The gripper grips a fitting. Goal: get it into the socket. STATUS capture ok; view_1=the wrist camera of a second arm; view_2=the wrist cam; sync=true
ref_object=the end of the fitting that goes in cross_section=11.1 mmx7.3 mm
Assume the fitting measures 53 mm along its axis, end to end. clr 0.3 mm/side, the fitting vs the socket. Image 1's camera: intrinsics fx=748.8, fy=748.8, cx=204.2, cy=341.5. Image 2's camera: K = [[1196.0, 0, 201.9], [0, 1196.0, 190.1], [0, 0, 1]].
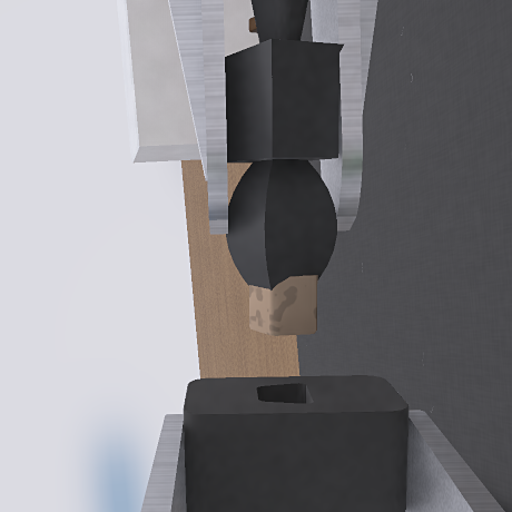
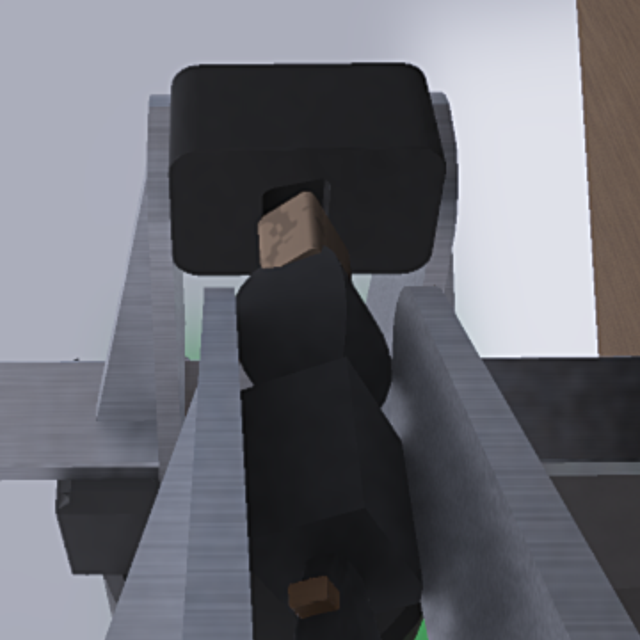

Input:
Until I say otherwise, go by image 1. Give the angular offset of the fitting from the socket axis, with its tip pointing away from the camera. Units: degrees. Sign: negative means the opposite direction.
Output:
0

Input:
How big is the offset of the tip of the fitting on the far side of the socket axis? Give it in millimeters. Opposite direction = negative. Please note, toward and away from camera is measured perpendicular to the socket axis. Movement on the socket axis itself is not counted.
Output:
5.8

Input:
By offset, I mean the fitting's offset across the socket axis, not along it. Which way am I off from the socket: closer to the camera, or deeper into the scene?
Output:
Deeper into the scene.

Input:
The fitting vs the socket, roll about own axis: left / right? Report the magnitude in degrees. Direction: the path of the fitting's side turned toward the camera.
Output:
Right, 26°

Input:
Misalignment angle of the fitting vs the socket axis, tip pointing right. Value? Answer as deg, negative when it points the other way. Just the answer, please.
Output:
0

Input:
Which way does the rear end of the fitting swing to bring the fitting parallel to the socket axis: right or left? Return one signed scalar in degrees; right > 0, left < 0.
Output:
0
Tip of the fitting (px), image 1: [279, 330]
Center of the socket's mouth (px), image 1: [283, 393]
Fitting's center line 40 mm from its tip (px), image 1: [280, 59]
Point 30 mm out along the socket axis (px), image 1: [282, 189]
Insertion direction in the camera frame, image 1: [0.02, 0.98, 0.20]
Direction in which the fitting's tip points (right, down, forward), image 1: [0.02, 0.98, 0.19]
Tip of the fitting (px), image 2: [300, 231]
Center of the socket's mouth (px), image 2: [294, 216]
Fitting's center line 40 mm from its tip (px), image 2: [333, 562]
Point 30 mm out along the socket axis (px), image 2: [312, 424]
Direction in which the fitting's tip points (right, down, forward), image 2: [-0.01, -0.68, 0.74]
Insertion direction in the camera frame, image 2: [0.00, -0.68, 0.74]
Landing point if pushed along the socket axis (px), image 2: [296, 179]
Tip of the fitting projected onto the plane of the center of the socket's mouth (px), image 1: [280, 383]

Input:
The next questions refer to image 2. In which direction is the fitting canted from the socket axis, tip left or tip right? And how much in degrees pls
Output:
0°

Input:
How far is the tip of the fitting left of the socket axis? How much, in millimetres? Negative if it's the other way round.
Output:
-0.5
